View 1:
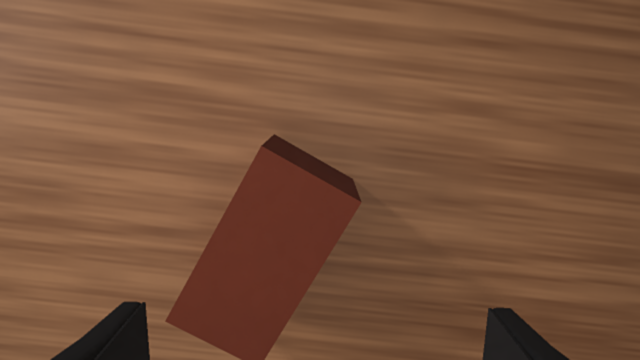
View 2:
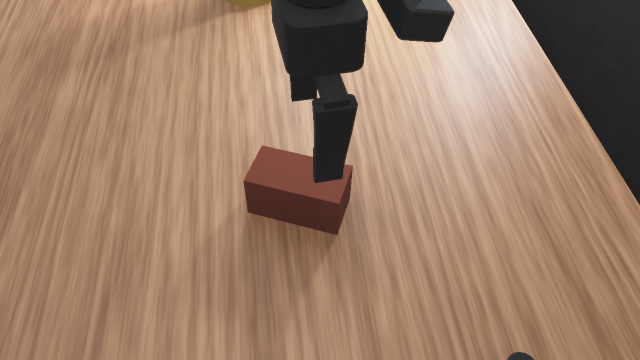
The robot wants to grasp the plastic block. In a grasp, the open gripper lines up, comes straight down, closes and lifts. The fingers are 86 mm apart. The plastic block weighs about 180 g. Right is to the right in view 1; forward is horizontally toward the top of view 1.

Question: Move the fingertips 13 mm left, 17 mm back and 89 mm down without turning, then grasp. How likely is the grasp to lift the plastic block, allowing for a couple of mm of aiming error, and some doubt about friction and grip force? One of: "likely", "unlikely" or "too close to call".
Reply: unlikely
